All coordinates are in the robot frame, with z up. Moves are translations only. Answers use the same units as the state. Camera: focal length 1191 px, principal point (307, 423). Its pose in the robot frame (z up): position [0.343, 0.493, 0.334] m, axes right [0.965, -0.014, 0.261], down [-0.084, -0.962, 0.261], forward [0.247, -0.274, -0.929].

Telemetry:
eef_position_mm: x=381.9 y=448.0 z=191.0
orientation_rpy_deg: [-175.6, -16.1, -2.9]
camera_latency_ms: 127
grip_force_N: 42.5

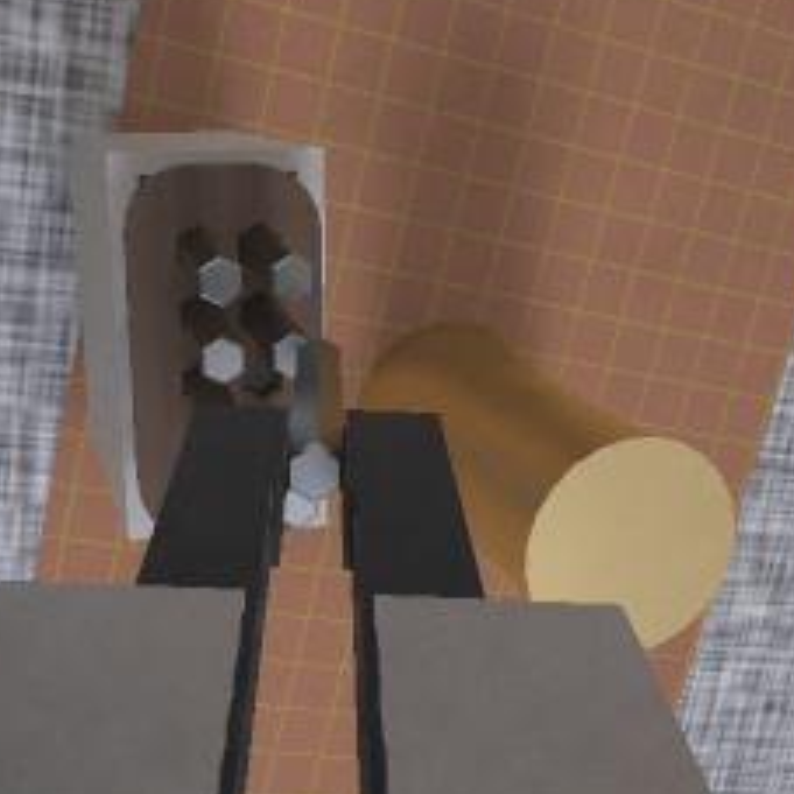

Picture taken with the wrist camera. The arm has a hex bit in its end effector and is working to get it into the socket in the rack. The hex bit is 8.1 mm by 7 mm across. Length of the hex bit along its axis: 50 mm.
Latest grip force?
42.5 N
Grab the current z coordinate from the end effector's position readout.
191.0 mm
